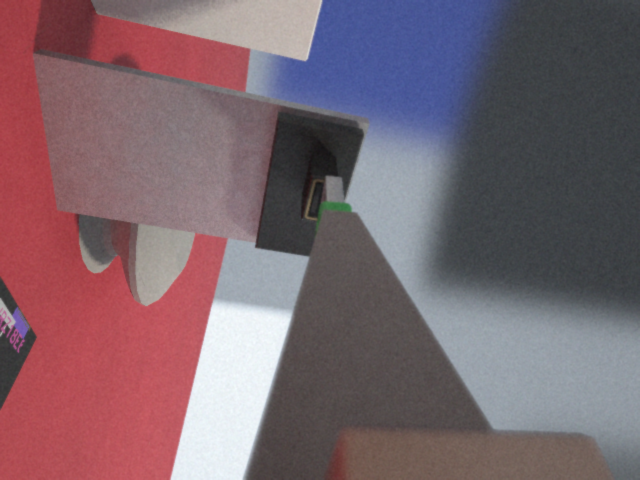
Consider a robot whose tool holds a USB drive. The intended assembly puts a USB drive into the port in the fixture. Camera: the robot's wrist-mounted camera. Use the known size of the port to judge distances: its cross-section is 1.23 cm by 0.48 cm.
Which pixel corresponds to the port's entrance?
(319, 200)
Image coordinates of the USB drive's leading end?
(330, 194)
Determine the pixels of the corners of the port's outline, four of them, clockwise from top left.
(315, 180), (332, 184), (322, 219), (306, 216)
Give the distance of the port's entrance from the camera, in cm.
12.4 cm
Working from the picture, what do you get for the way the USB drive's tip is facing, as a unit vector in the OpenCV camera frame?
[-0.02, -0.67, 0.74]
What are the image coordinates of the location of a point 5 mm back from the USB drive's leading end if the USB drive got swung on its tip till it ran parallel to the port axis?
(331, 203)
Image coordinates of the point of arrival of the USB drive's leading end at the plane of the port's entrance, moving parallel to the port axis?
(330, 191)
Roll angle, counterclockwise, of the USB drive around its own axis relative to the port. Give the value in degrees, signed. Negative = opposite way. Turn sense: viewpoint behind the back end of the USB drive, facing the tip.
5
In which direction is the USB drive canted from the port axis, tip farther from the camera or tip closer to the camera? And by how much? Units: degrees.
Closer, 6°
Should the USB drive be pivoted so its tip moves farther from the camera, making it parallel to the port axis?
Yes
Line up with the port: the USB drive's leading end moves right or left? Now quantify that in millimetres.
Left, 3.3 mm
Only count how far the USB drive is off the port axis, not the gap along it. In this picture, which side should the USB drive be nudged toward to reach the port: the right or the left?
It should be nudged toward the left.
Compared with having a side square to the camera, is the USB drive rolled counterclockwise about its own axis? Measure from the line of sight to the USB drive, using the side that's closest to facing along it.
No
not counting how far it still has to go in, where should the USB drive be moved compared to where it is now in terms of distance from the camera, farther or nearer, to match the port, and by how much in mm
farther, 3.0 mm
